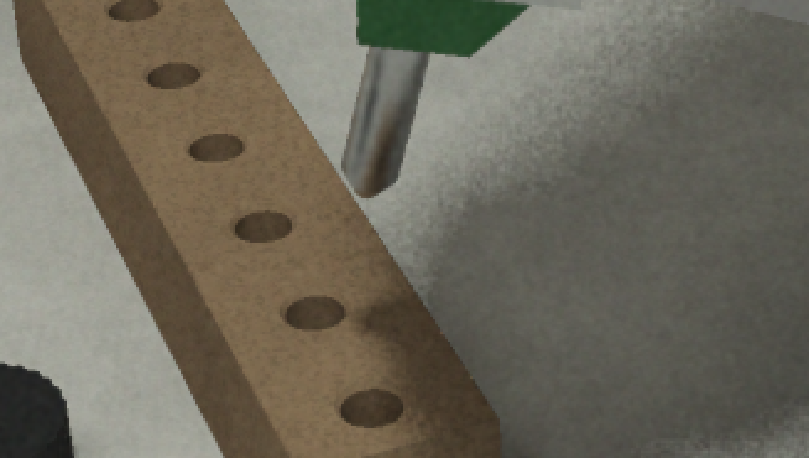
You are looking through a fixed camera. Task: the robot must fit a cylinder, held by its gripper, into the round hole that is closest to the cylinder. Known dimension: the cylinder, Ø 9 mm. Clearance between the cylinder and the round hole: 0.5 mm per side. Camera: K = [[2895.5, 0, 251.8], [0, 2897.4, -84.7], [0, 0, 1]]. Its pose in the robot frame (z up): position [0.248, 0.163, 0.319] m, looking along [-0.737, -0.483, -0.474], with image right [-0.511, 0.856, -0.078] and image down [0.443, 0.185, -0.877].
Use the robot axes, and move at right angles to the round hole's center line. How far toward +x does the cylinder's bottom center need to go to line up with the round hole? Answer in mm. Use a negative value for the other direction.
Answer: 4.0

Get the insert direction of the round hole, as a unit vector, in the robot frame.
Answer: [0.00, 0.00, -1.00]

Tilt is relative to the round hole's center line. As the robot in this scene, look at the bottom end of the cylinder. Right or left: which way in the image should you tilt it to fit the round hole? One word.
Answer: right

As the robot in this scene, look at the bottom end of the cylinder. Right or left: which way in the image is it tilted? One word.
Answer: left

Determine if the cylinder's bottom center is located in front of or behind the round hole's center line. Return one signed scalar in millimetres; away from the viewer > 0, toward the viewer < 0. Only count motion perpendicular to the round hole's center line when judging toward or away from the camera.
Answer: 3.8

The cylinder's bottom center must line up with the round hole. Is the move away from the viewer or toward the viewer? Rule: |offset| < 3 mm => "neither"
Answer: toward

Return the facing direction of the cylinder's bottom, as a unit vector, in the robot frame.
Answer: [-0.16, -0.33, -0.93]

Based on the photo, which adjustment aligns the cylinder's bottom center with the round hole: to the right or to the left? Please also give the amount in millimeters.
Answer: 1.4 mm left

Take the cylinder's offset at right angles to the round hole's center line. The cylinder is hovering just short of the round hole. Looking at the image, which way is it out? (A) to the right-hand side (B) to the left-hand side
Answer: A

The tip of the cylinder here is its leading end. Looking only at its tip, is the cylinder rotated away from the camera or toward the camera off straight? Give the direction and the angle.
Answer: Away from the camera, 18°

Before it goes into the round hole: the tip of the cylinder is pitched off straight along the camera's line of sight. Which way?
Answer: Away from the lens
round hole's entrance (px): (371, 404)
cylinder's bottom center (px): (365, 189)
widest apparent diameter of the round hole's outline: 63 px
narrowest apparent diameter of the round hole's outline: 39 px
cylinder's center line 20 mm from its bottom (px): (385, 106)
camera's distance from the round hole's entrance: 46.6 cm
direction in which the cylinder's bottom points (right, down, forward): [-0.12, 0.68, 0.72]
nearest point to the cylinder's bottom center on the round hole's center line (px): (357, 203)
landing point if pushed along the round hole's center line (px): (379, 388)
